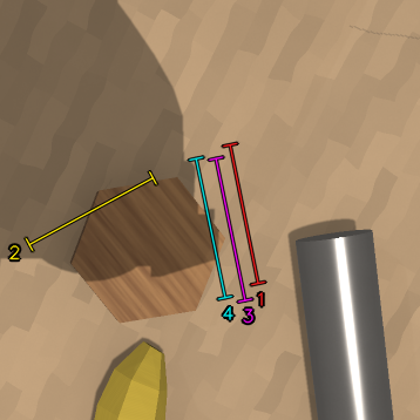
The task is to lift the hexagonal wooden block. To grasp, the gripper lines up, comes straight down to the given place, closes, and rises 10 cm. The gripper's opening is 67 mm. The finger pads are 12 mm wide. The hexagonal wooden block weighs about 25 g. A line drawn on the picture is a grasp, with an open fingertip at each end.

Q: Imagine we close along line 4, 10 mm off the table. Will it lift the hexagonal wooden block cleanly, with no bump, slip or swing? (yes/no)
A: no
